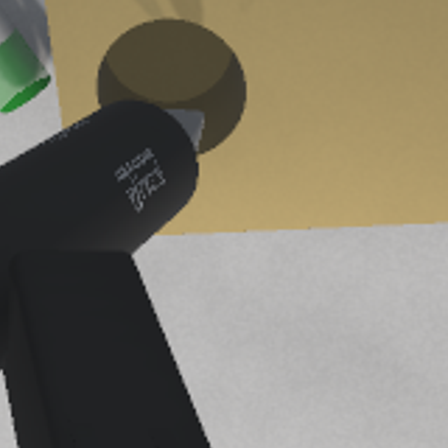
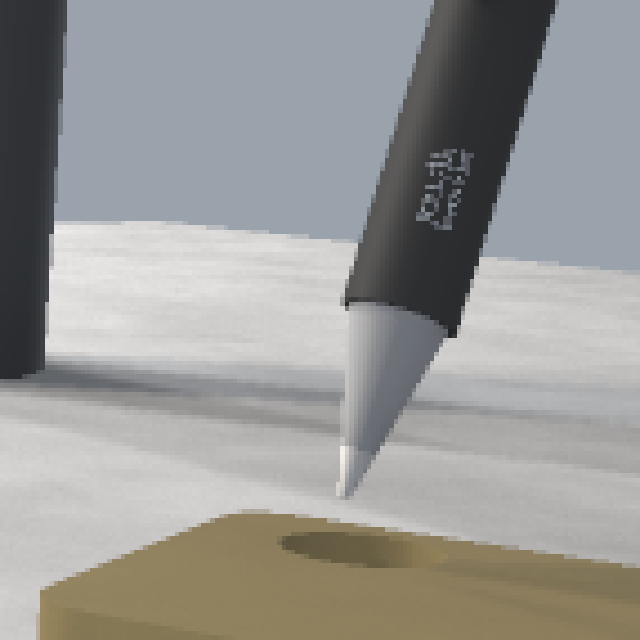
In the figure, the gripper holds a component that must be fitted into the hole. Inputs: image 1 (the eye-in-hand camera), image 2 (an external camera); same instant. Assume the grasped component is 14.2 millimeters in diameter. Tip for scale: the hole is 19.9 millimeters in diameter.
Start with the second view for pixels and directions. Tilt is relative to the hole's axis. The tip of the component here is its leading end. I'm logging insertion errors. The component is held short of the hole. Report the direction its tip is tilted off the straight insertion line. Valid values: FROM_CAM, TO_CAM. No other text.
TO_CAM

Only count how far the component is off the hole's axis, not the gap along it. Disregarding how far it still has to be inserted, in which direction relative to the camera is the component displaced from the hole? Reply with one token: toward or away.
toward

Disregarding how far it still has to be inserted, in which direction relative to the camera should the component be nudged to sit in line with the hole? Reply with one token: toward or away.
away

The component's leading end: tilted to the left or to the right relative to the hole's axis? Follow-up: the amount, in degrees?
Left, 12 deg

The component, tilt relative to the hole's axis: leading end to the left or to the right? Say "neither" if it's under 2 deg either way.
Left

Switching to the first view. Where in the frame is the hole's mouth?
(170, 89)

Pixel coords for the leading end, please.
(199, 116)

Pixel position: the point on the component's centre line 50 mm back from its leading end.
(32, 236)

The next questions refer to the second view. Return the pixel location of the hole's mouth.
(362, 549)

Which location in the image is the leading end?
(344, 496)

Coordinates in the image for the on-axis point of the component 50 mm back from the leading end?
(464, 104)

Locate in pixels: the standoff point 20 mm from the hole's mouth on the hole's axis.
(376, 384)

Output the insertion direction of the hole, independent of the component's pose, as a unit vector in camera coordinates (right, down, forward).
[-0.06, 0.99, 0.14]

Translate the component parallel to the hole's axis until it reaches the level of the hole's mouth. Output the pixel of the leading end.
(339, 551)

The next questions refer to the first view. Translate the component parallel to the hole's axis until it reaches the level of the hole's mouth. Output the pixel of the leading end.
(197, 100)
